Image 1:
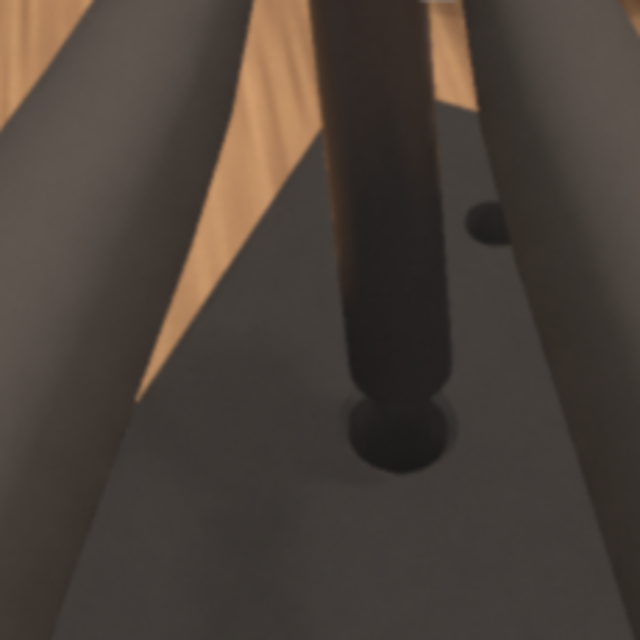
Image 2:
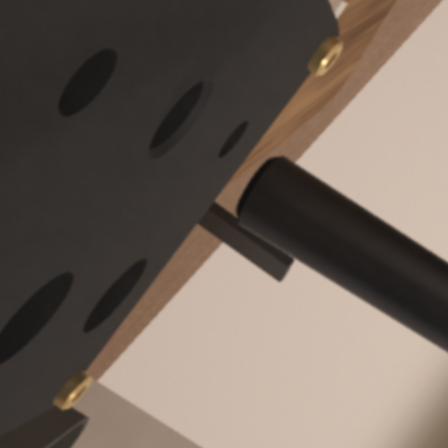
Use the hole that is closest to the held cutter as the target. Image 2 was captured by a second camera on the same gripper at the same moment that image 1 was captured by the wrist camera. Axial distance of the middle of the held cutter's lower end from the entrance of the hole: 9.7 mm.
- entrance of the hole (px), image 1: (398, 423)
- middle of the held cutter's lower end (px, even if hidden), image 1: (401, 369)
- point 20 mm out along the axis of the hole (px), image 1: (405, 257)
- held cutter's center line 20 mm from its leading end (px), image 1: (385, 189)
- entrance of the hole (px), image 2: (181, 119)
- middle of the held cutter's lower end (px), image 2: (254, 185)
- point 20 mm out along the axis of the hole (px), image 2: (344, 240)
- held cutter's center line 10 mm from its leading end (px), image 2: (339, 239)
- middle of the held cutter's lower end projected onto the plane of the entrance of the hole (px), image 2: (170, 123)
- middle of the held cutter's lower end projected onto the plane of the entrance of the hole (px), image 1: (397, 447)
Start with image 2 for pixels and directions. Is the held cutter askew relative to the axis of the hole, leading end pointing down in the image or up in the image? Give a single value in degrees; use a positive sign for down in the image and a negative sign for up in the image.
5
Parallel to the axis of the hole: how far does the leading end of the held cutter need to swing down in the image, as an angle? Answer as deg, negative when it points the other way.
-5
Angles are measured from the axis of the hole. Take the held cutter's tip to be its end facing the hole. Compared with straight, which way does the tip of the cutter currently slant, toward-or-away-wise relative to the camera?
Away from the camera
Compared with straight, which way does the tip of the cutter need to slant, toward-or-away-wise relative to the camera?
Toward the camera
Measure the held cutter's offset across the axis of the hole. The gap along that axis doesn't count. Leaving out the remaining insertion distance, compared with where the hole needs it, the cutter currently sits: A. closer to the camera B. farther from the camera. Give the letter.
A
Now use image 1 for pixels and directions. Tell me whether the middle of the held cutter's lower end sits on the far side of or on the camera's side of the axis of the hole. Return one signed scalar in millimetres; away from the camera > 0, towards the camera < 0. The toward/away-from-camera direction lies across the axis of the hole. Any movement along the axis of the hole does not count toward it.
-2.4
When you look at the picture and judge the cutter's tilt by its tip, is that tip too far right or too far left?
The tip is too far right.
